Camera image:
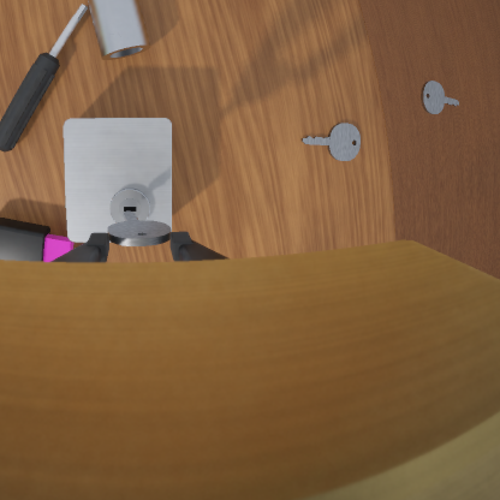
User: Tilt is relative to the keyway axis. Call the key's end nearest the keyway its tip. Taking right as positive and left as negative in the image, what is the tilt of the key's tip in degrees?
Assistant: -9°
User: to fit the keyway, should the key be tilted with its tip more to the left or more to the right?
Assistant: right
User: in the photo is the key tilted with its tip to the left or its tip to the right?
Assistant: left
